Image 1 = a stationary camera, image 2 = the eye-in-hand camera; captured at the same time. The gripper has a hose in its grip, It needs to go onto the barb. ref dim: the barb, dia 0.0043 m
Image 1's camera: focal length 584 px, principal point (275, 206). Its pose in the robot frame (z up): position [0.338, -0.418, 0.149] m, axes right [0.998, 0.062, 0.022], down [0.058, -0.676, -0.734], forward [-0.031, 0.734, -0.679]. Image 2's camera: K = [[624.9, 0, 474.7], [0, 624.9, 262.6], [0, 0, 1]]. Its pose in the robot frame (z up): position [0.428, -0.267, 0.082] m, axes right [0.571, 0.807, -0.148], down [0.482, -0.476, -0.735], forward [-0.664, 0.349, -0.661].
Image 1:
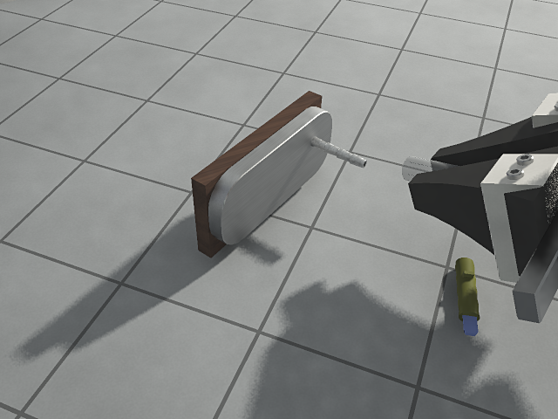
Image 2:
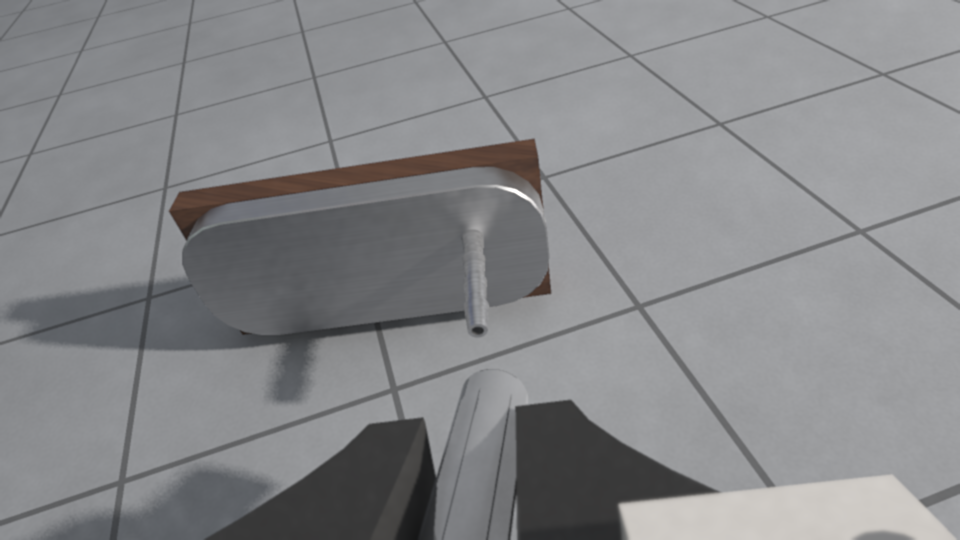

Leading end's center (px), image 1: (408, 168)
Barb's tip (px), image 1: (364, 164)
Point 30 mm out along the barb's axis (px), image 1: (434, 195)
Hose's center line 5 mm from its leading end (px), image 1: (420, 170)
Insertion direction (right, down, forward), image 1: [-0.80, -0.42, 0.43]
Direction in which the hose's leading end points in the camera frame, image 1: [-0.67, -0.23, 0.70]
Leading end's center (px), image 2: (494, 396)
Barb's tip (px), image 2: (477, 330)
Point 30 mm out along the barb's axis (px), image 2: (487, 503)
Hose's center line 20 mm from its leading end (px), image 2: (472, 504)
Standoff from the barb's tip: 17 mm
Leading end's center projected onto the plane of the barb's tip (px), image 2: (488, 308)
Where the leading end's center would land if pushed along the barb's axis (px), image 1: (369, 151)
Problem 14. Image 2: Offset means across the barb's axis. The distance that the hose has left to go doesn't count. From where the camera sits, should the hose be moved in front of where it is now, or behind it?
behind
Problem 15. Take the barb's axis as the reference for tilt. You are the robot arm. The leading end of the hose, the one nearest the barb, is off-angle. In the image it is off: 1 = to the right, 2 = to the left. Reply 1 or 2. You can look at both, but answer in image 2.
1
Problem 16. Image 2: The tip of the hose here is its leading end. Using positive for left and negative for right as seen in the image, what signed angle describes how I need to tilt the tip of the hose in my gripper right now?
10°
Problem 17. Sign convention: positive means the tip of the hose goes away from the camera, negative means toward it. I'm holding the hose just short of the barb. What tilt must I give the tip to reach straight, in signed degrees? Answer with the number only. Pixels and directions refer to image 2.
-18
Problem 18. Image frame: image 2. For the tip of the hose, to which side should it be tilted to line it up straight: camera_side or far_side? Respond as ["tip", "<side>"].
["tip", "camera_side"]
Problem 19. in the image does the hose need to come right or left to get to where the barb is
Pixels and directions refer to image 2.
left
